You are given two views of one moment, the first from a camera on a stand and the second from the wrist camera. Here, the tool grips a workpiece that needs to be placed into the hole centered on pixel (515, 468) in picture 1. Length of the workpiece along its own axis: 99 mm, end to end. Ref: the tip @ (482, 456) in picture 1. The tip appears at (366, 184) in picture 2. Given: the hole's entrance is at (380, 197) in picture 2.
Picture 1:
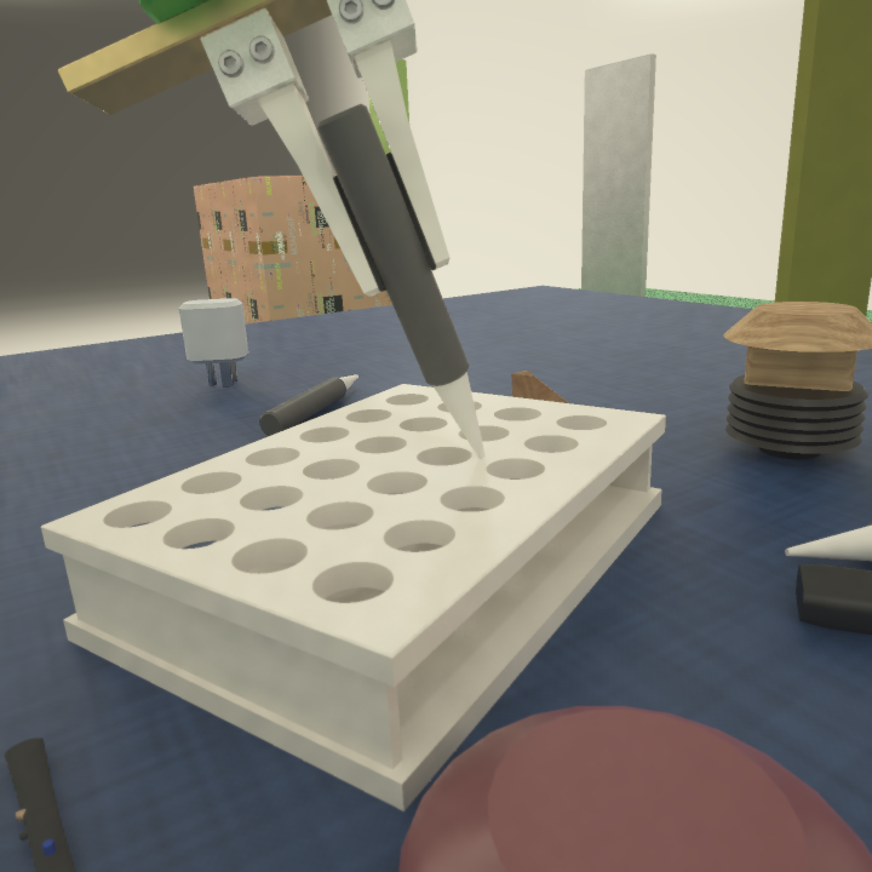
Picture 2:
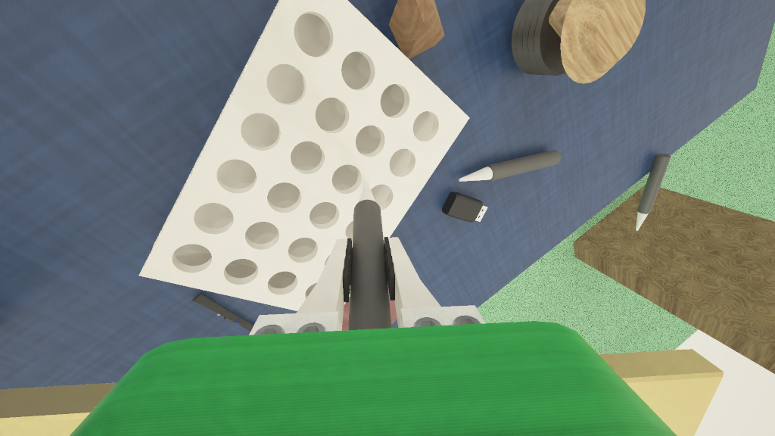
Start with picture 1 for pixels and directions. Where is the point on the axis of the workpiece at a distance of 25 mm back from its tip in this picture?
(451, 382)
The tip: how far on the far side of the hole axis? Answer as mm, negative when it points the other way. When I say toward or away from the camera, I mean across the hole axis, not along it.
8.8
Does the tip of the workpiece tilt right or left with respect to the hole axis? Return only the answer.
Right
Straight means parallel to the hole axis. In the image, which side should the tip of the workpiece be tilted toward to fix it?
Left
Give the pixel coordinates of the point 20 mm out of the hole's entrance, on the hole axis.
(514, 399)
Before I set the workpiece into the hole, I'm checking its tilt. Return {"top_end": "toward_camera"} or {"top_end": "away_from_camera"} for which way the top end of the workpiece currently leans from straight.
{"top_end": "toward_camera"}
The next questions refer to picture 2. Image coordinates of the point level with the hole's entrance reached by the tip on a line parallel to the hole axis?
(366, 183)
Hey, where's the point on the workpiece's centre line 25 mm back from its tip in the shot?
(367, 207)
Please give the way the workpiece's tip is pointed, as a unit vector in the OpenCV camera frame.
[-0.07, -0.55, 0.83]
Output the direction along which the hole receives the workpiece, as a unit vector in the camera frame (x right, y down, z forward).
[-0.40, -0.42, 0.81]
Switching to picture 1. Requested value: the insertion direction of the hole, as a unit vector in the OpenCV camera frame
[0.05, 0.95, 0.31]
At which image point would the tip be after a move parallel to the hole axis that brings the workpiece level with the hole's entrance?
(482, 458)
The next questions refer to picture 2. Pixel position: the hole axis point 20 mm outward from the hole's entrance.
(394, 211)
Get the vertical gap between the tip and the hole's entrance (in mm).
0.5
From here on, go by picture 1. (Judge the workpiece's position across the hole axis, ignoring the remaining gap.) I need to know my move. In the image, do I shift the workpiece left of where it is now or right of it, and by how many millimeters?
Right of it, 9.4 mm
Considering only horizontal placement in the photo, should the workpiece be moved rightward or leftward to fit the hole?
It should be moved rightward.
